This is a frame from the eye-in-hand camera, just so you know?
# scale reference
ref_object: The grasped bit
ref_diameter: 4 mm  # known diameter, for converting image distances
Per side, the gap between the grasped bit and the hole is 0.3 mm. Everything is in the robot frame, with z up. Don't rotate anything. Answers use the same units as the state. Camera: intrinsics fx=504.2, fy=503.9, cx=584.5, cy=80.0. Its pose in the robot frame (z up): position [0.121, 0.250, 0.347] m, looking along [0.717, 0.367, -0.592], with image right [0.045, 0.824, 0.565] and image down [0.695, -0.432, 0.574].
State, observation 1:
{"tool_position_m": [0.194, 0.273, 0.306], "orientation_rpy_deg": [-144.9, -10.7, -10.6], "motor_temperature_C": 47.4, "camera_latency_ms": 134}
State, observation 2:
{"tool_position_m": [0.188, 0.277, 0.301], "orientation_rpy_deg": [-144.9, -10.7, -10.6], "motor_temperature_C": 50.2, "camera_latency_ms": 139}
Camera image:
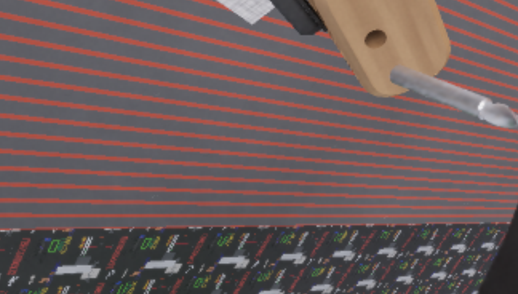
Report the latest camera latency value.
139 ms
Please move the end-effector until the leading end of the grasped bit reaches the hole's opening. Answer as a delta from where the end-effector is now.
[-0.001, 0.000, -0.012]
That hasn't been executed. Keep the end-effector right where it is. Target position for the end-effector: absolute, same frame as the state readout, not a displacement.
[0.188, 0.277, 0.301]
